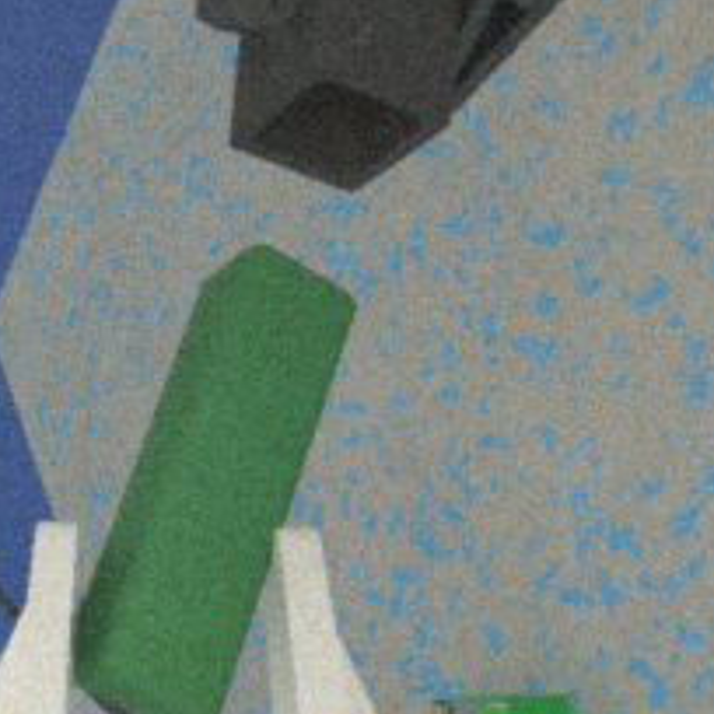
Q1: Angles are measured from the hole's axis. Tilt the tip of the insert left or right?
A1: Left
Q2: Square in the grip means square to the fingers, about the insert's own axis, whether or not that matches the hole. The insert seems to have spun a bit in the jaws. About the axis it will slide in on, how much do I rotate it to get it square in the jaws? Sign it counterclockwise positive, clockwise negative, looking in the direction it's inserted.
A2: 24°
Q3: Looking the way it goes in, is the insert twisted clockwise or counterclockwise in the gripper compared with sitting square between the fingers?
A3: It's twisted clockwise in the gripper.
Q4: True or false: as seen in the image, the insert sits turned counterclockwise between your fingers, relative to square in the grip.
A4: False
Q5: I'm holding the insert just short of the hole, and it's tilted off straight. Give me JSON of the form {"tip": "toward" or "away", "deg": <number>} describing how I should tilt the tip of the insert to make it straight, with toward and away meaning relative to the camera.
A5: {"tip": "toward", "deg": 6}
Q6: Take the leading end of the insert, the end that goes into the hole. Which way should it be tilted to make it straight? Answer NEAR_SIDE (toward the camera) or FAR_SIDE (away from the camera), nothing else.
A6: NEAR_SIDE
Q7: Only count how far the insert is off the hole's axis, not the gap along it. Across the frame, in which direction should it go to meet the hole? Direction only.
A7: right
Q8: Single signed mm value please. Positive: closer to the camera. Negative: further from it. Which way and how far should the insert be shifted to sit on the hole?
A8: -2
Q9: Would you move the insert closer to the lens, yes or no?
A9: No
